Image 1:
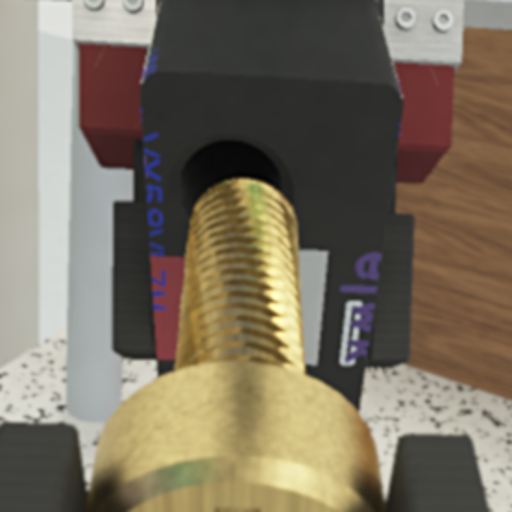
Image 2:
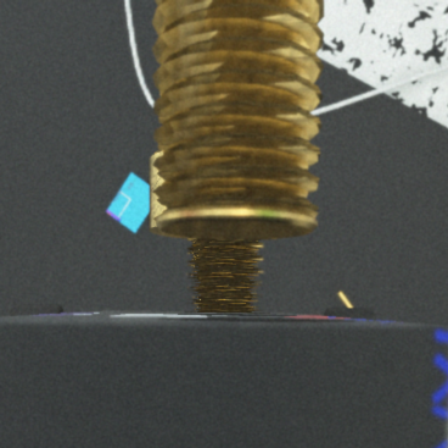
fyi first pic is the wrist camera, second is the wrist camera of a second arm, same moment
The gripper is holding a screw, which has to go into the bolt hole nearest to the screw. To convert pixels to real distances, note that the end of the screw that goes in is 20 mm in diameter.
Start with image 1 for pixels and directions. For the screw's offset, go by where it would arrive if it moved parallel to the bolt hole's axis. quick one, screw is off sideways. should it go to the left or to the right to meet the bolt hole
to the left
